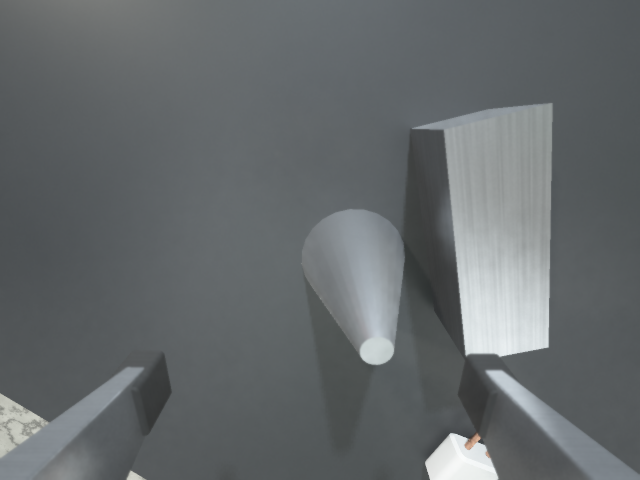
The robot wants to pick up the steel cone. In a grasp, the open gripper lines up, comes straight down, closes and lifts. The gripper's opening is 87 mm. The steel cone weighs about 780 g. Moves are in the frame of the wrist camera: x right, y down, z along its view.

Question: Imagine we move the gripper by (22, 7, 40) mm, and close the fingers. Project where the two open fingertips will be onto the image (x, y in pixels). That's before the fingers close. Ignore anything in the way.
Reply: (266, 347) and (469, 349)

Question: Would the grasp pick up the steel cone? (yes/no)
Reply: no
